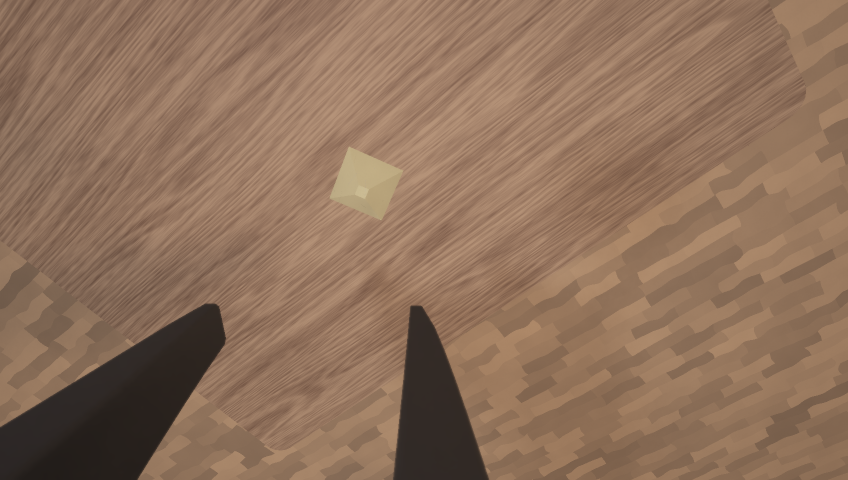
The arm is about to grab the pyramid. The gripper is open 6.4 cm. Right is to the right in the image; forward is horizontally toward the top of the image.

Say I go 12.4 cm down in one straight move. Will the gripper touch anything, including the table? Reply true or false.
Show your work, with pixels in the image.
Path of the gripper's tip: (316, 323) to (367, 209)
Height above the table: 13.0 cm to 0.6 cm
Nothing is in the way.
Answer: false
